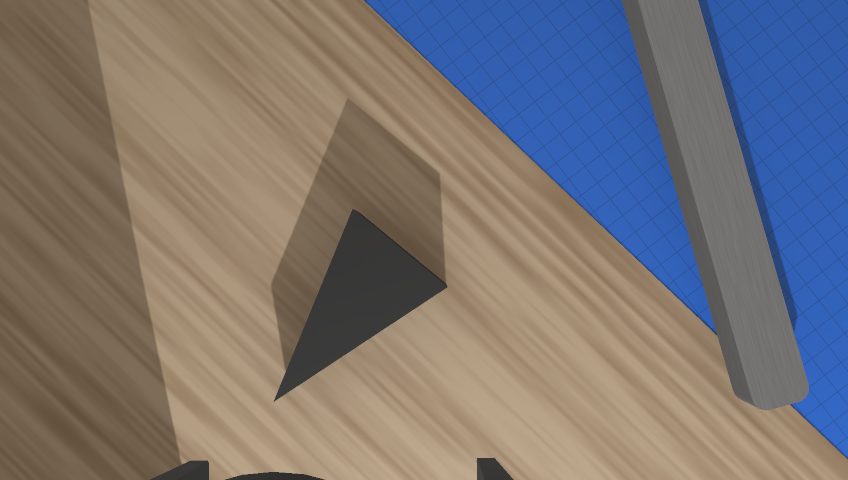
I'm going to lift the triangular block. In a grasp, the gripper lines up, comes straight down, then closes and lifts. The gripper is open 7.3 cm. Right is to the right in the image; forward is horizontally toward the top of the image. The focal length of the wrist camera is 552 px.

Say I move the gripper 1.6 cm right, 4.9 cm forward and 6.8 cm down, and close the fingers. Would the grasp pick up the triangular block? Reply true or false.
true

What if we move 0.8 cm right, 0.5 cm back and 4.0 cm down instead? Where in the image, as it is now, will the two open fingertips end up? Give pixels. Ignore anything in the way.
(277, 444) and (489, 442)
